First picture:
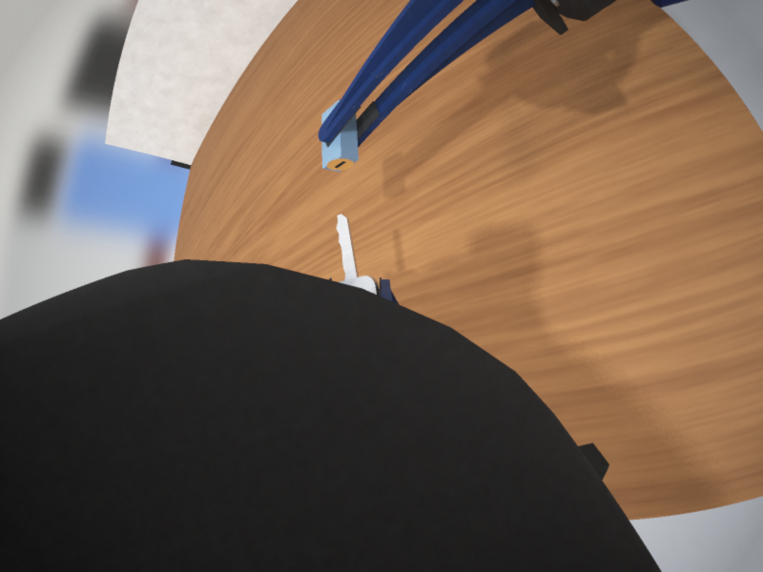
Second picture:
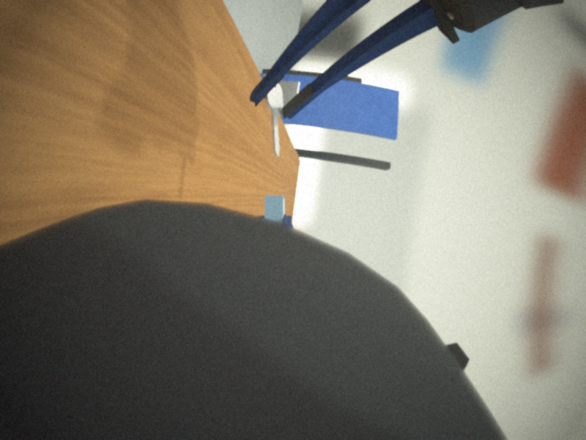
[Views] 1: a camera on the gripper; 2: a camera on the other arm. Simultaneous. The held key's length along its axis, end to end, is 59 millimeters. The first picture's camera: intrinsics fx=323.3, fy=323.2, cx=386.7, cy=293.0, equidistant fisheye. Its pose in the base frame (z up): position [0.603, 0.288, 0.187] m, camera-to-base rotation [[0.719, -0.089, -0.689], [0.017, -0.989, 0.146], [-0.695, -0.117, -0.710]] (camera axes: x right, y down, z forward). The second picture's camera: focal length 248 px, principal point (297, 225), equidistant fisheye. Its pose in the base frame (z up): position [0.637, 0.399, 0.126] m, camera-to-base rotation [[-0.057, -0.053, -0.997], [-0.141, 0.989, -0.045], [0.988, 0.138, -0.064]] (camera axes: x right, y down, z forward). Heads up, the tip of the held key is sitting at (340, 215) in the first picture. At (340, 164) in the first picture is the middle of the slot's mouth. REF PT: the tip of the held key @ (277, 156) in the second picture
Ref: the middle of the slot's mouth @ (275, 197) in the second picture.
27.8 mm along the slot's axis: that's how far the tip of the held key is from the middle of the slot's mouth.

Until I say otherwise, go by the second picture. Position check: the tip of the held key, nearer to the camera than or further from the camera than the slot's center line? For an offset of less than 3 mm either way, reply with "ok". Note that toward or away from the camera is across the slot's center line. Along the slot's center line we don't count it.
ok
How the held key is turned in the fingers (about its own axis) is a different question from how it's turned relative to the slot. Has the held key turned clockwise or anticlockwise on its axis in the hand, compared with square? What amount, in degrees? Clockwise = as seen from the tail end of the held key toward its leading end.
28° anticlockwise
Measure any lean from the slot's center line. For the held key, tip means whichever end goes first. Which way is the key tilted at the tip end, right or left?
Right
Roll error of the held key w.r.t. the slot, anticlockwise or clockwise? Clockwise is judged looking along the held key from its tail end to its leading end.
Clockwise
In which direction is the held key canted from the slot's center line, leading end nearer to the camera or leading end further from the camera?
Further
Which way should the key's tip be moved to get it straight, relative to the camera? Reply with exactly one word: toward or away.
toward
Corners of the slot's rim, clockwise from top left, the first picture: (333, 167), (343, 161), (346, 162), (337, 168)
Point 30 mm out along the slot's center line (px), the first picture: (342, 218)
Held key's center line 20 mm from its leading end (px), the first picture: (346, 253)
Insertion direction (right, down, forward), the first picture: [-0.08, -1.00, 0.04]
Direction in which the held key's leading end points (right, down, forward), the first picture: [-0.18, -0.98, 0.05]
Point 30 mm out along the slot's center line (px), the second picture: (276, 152)
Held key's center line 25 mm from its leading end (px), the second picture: (275, 121)
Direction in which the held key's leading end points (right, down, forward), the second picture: [0.07, 1.00, 0.02]
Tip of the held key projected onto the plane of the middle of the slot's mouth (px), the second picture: (276, 197)
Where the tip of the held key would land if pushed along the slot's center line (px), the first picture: (337, 165)
